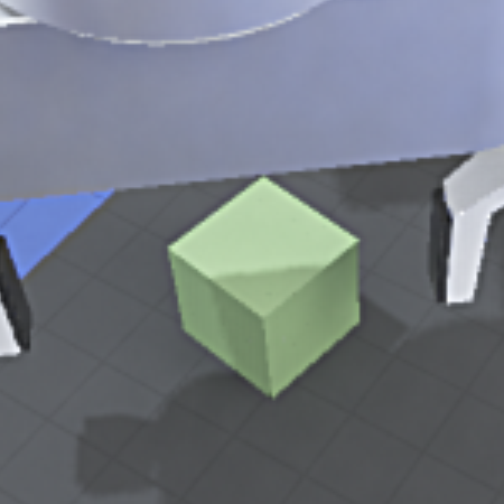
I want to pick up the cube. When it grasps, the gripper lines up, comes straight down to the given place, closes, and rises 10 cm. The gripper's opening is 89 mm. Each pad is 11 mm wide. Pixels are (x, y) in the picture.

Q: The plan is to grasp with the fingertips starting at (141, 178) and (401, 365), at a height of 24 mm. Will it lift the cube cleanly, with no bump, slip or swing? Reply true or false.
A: true
